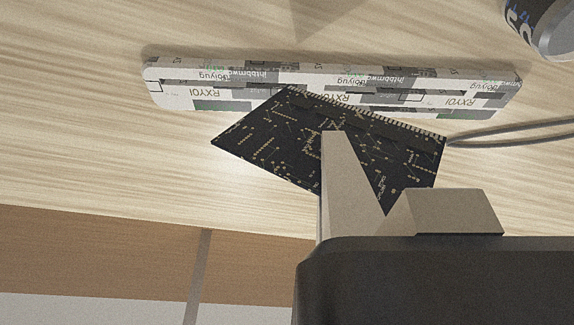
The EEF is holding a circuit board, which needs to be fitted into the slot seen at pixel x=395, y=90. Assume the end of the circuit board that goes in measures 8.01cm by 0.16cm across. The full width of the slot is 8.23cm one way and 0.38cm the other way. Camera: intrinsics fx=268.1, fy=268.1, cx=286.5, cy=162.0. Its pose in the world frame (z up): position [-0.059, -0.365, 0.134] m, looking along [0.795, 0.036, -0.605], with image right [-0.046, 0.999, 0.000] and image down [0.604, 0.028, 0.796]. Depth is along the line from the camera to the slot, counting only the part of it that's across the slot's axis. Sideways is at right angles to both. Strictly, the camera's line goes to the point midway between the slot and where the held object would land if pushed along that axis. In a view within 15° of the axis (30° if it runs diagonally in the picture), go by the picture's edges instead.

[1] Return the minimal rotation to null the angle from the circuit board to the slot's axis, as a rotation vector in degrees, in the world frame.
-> [-32, 9, 0]

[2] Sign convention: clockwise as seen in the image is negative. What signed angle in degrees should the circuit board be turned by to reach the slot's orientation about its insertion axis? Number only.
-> -3

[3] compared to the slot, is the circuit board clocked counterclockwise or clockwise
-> counterclockwise

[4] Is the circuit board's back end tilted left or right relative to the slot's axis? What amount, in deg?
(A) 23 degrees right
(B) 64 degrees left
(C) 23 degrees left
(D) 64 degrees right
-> C

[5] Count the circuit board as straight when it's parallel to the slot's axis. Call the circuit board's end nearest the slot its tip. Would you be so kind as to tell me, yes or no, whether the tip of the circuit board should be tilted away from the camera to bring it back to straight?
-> No

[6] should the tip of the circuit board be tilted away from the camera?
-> no

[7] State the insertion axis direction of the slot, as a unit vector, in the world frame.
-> [0.00, 0.00, -1.00]

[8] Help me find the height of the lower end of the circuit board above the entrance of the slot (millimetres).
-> 27

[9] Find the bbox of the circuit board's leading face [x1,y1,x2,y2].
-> [291, 85, 442, 138]

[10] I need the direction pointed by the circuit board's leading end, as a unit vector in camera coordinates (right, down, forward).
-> [0.52, -0.56, 0.64]

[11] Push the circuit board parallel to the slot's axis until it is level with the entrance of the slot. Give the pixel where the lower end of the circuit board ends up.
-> (350, 76)

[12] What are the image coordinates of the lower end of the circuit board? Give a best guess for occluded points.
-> (358, 109)

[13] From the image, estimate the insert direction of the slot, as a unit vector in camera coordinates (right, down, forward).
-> [0.00, -0.80, 0.60]

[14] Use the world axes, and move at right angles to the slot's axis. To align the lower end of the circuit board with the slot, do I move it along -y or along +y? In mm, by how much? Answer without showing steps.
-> 28 mm +y

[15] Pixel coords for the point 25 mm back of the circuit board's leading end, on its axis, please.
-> (338, 134)

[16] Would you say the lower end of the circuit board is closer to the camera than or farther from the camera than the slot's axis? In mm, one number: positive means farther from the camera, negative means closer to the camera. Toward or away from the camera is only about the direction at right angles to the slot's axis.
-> -22

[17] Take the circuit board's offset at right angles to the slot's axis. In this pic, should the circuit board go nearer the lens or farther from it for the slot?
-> Farther

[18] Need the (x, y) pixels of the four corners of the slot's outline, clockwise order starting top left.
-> (325, 85), (467, 90), (463, 95), (324, 90)

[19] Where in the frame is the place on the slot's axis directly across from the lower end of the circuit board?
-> (408, 123)

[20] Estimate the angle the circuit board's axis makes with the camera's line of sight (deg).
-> 32
